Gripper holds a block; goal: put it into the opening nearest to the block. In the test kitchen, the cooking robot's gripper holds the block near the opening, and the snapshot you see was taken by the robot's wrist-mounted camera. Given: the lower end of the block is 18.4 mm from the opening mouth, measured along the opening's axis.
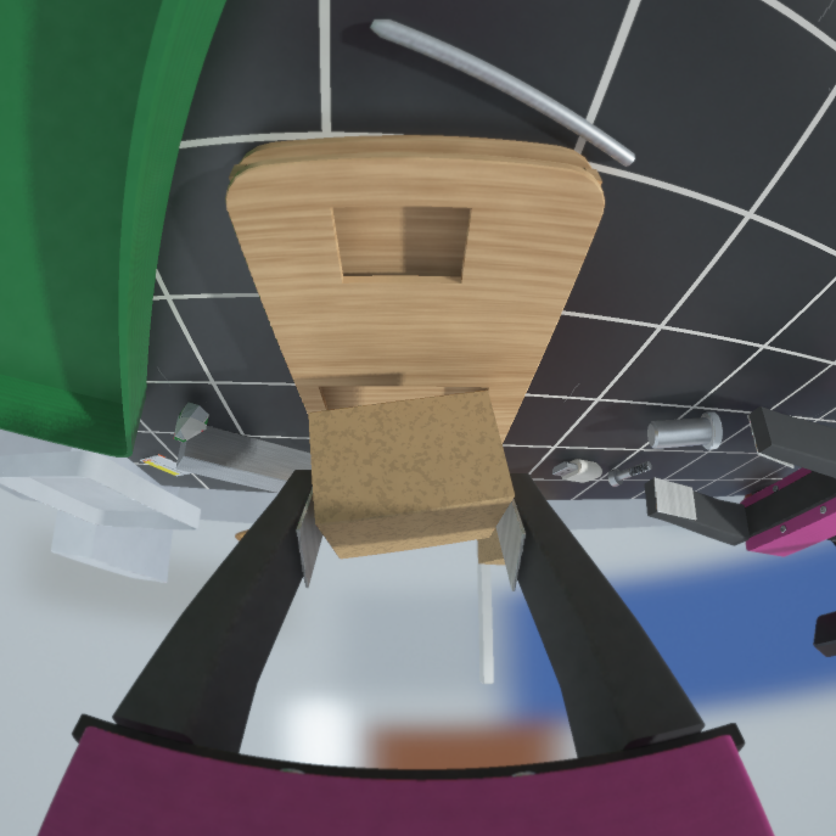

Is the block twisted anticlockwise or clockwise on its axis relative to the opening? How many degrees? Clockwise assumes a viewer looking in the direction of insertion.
0 degrees
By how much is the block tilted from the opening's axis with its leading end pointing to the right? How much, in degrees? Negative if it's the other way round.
-9
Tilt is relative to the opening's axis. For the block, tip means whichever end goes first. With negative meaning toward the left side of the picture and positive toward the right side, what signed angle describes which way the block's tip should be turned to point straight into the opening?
+9°
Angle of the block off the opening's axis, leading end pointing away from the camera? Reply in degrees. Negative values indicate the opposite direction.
4
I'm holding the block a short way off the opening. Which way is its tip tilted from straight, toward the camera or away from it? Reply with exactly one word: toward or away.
away
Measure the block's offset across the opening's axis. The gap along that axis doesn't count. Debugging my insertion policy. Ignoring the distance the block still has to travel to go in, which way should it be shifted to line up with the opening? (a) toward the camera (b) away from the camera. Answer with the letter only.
b
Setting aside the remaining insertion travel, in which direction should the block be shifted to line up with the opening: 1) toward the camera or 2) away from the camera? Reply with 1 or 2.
2
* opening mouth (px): (404, 417)
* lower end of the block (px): (400, 433)
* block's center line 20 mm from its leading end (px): (408, 485)
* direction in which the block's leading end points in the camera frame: [-0.15, -0.88, 0.45]
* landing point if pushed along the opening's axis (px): (400, 388)
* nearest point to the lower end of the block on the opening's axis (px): (403, 458)
